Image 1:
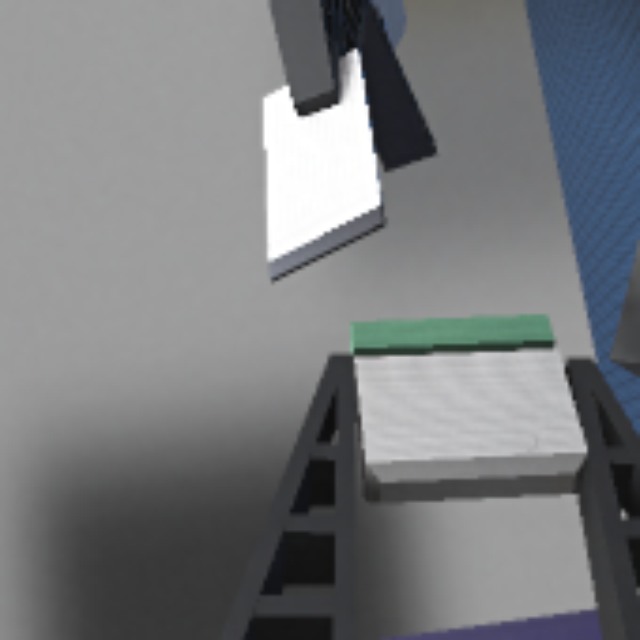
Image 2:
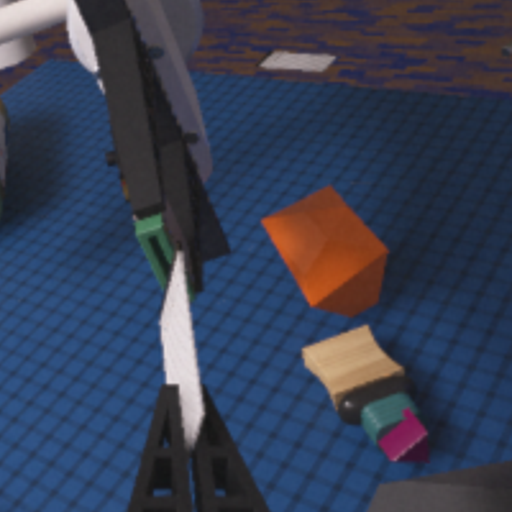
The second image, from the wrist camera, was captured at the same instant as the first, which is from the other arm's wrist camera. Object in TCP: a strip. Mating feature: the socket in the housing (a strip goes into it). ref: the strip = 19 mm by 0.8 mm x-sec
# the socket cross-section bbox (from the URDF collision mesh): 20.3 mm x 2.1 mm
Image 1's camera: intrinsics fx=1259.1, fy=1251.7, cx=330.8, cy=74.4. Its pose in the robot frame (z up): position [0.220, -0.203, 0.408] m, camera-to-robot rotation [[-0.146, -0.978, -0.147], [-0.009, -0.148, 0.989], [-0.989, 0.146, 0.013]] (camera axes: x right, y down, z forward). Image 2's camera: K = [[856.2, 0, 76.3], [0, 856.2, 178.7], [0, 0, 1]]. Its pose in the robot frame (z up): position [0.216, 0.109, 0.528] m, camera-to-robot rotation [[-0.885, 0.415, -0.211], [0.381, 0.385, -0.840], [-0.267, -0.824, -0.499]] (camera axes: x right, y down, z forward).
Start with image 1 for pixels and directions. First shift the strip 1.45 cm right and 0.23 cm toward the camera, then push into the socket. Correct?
No. Twist the strip 31 deg counterclockwise, as seen from its tail end. Then make that move, and guide it straight in.
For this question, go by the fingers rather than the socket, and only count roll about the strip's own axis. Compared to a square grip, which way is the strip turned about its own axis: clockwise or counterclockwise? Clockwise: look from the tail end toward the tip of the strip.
clockwise
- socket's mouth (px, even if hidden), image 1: x=447, y=335
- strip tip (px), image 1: x=327, y=253
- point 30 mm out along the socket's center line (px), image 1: x=419, y=189
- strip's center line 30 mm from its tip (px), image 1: x=316, y=131
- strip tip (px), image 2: x=169, y=276
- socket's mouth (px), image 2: x=166, y=268
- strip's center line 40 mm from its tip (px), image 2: x=186, y=420
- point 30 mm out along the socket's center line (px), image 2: x=176, y=355
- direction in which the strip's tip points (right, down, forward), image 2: [0.02, -0.53, 0.85]
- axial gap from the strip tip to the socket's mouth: 2.15 cm
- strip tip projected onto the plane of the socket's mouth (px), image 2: x=163, y=219
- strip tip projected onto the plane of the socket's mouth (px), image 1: x=337, y=362
